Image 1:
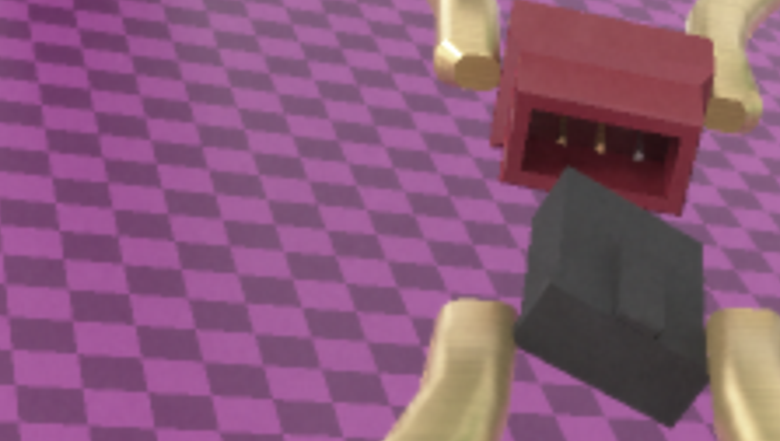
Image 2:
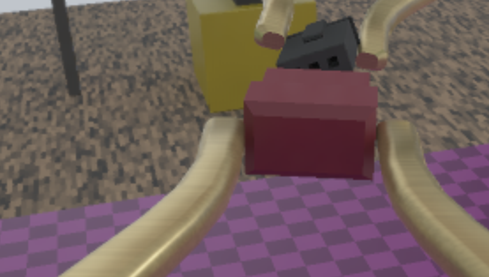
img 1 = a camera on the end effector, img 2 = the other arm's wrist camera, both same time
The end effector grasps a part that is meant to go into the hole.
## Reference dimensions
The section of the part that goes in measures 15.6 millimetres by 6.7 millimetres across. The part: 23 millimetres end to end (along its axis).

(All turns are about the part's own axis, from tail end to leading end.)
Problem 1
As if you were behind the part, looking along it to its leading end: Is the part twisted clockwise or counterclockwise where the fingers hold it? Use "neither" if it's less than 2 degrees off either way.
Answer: clockwise
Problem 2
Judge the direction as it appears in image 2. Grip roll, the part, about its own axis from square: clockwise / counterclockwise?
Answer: counterclockwise
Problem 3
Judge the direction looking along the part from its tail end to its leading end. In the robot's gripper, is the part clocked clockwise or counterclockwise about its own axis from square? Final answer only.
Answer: clockwise
